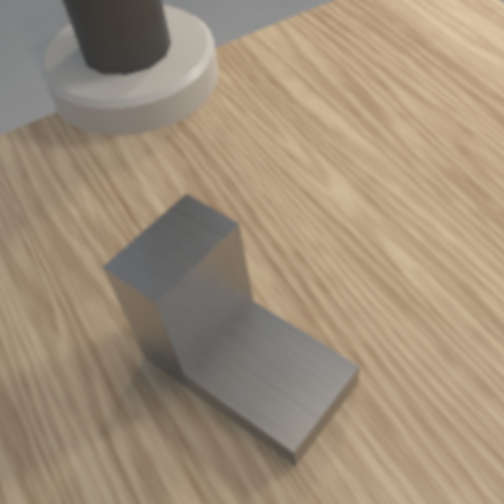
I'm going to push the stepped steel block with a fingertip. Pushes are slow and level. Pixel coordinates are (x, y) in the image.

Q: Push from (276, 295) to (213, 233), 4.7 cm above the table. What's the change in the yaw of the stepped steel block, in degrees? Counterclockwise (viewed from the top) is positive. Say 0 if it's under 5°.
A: 25
